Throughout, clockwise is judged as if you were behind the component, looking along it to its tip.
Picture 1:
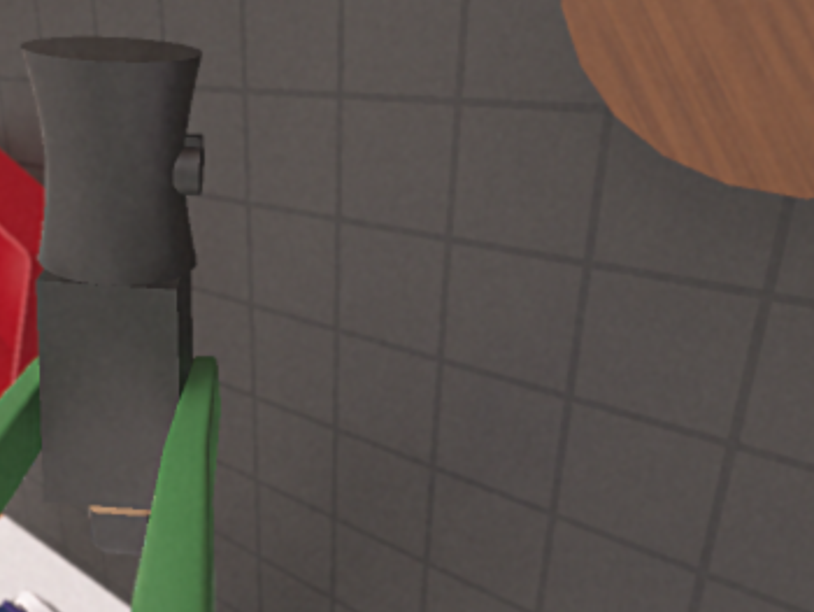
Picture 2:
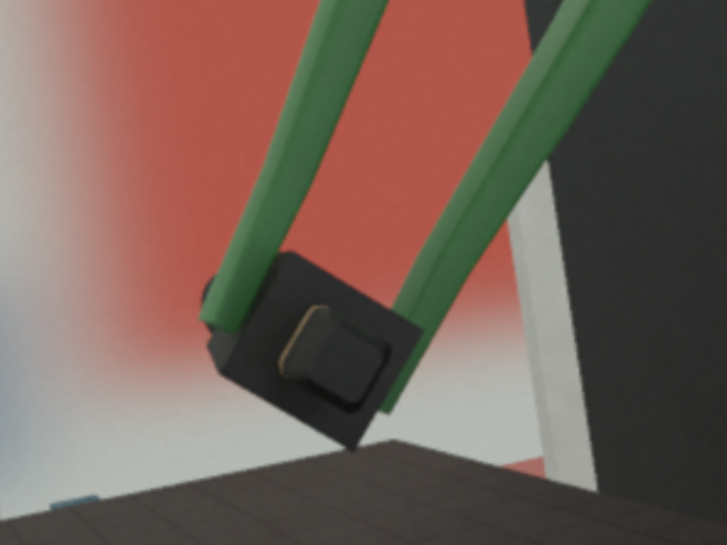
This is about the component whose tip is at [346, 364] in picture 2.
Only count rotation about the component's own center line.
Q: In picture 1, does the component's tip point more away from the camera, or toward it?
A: away
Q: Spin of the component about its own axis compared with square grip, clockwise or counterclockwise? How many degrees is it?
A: 2.5° counterclockwise
